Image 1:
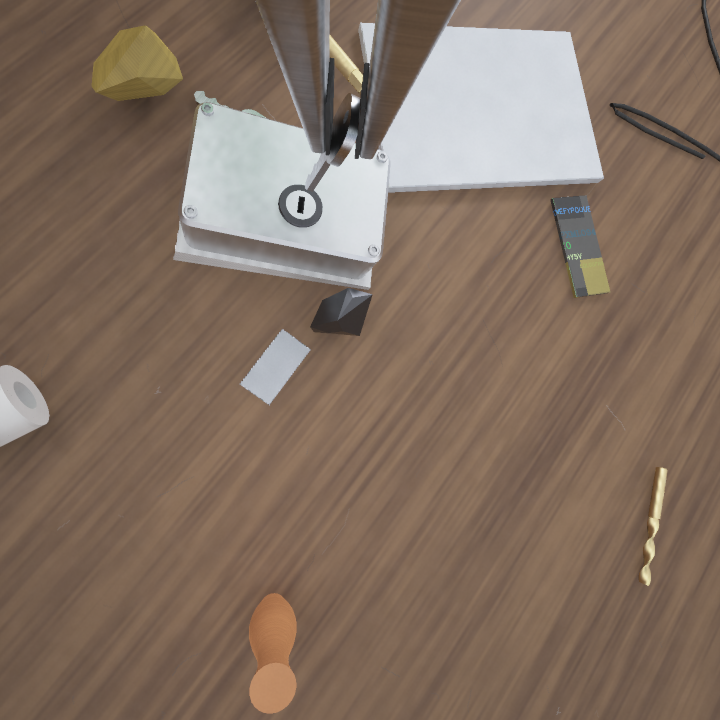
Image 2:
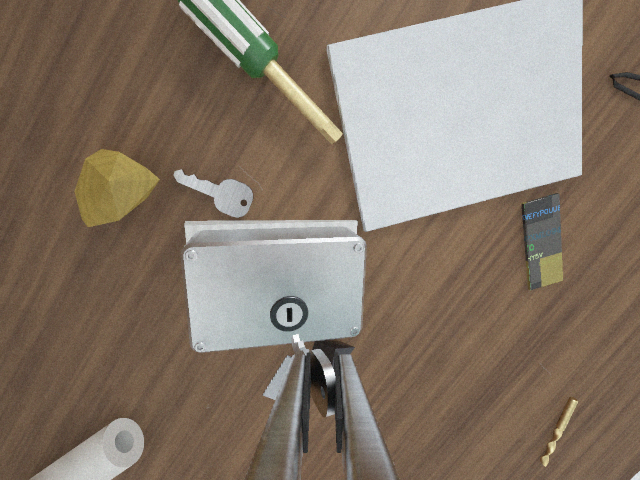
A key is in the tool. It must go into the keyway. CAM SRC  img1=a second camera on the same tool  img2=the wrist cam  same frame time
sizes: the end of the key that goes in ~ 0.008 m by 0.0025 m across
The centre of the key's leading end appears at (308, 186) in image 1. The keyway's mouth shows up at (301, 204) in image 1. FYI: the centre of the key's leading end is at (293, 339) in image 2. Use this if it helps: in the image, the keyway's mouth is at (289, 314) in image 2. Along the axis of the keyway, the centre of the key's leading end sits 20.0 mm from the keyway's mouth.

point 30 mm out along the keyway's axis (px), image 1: (312, 169)
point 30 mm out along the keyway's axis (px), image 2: (296, 348)
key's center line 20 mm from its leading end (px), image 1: (326, 157)
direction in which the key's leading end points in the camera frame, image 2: [-0.37, -0.14, 0.92]

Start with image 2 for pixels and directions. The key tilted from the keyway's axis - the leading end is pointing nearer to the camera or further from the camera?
further

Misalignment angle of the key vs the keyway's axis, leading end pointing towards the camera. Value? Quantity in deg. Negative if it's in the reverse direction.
-4
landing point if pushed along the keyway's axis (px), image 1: (300, 208)

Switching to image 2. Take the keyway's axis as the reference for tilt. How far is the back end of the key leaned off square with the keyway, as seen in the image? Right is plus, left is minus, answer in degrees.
11°

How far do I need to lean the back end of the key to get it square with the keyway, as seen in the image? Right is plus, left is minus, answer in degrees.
-11°
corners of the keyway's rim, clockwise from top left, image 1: (298, 195), (305, 197), (303, 214), (296, 212)

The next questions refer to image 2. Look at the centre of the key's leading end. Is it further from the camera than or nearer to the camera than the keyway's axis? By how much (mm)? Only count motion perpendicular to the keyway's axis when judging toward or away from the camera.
1.9 mm further

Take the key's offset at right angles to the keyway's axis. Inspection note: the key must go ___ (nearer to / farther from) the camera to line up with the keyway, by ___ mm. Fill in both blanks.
Nearer to, 1.9 mm
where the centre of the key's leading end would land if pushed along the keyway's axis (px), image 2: (289, 318)

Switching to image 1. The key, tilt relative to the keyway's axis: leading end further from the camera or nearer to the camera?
nearer

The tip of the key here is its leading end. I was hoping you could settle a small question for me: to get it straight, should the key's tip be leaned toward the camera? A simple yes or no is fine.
No
